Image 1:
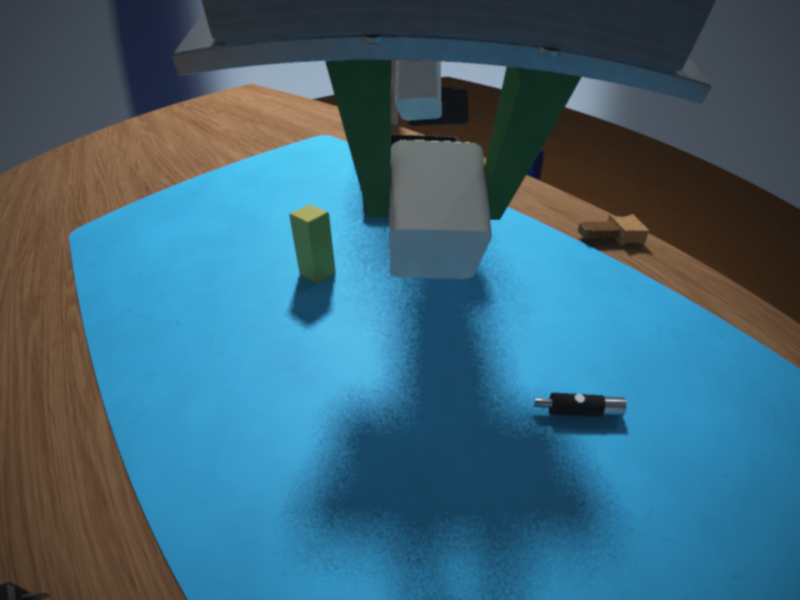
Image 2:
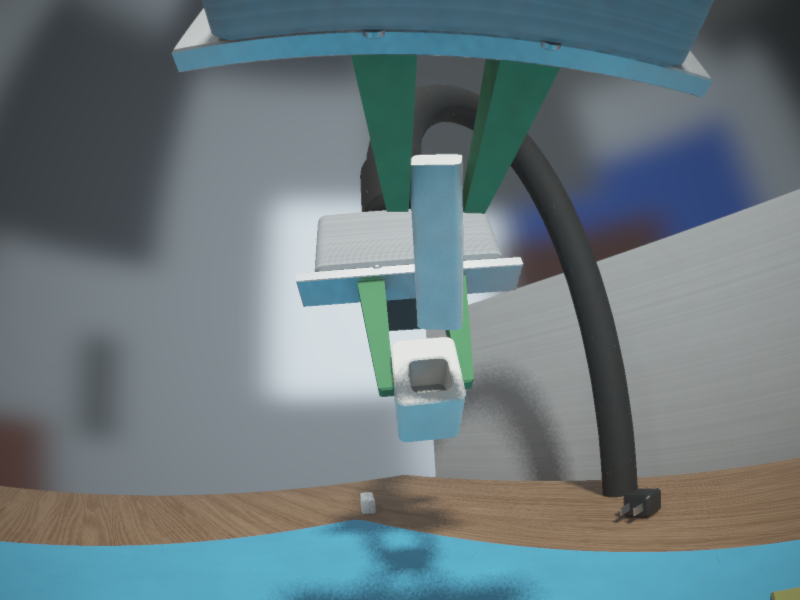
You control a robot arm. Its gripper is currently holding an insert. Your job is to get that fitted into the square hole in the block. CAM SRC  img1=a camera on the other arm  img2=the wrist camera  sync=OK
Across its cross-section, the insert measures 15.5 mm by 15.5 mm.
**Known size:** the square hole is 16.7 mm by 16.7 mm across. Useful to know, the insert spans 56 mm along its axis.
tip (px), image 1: [418, 109]
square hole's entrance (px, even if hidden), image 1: [429, 177]
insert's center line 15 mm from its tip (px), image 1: [419, 77]
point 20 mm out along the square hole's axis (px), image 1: [428, 133]
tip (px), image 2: [440, 317]
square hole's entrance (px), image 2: [430, 374]
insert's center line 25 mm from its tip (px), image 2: [439, 253]
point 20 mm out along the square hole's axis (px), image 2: [431, 341]
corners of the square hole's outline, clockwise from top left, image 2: [407, 360], [447, 356], [453, 388], [411, 392]
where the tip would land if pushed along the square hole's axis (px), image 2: [437, 371]
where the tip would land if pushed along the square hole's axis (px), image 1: [420, 175]
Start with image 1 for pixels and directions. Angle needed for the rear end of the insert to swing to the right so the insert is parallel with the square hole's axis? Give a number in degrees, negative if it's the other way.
-2
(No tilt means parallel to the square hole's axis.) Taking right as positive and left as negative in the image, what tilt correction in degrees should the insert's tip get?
2°
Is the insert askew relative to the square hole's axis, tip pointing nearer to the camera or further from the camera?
further
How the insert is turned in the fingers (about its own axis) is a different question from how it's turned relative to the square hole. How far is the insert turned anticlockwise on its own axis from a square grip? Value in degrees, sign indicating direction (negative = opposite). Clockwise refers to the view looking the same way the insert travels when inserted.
-10
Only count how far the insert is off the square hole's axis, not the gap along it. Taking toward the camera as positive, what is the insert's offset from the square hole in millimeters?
1.5 mm
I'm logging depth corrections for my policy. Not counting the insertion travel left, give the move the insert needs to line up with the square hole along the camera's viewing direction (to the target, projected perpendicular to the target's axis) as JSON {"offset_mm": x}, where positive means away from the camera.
{"offset_mm": 1.5}
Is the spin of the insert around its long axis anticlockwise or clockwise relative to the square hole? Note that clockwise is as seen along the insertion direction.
clockwise
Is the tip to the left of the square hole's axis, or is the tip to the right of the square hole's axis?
left
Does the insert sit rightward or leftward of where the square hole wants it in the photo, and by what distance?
Leftward, 3.1 mm
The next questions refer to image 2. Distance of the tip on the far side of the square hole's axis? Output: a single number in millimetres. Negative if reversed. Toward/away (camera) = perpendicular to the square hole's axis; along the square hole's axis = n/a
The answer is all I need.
1.8
